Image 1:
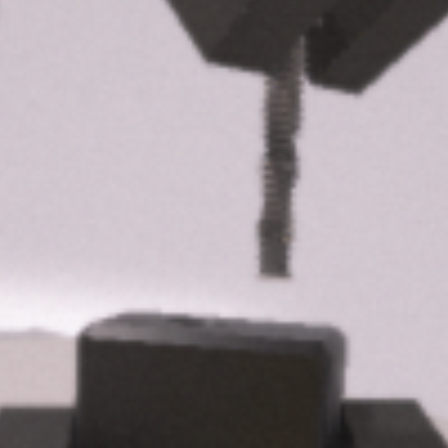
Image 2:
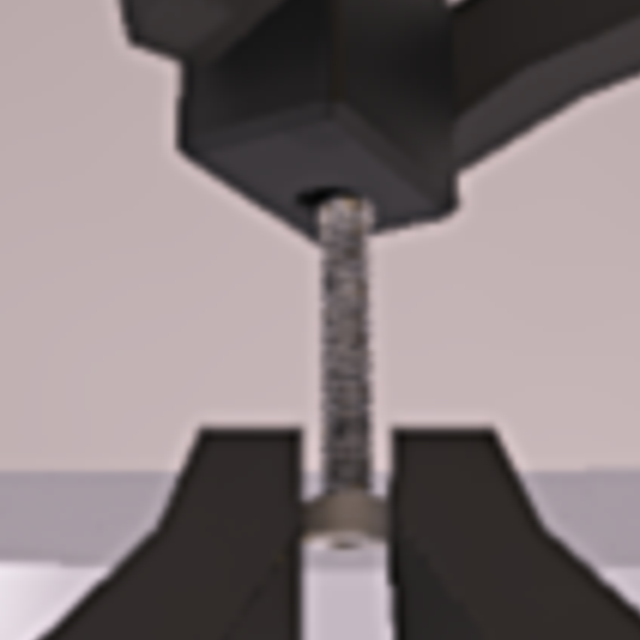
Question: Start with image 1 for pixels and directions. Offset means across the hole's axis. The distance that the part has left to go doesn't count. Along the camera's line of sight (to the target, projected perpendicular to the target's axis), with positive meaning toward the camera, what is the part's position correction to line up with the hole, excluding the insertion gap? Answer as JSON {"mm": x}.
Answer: {"mm": -10}
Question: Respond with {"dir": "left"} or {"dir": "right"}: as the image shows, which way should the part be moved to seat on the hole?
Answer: {"dir": "left"}
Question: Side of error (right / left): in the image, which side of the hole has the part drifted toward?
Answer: Right
